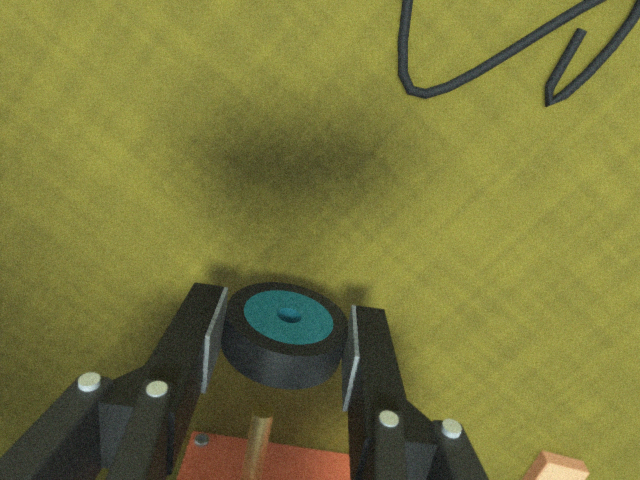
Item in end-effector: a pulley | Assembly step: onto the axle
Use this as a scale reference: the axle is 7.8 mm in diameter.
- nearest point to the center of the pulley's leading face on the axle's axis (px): (275, 344)
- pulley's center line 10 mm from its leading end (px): (287, 324)
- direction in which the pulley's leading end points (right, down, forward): [-0.23, 0.89, 0.40]
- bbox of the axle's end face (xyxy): [252, 402, 274, 418]
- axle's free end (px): (263, 410)
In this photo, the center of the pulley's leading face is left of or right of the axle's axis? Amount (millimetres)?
2.0 mm right
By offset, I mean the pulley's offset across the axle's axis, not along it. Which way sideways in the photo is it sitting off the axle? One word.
right
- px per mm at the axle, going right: 2.7
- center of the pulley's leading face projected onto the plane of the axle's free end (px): (268, 414)
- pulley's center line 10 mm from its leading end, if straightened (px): (285, 324)
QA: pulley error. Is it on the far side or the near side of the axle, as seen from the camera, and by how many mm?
Near side, 1.6 mm
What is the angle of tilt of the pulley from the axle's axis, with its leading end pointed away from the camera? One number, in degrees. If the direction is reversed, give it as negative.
0
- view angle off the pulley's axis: 53°
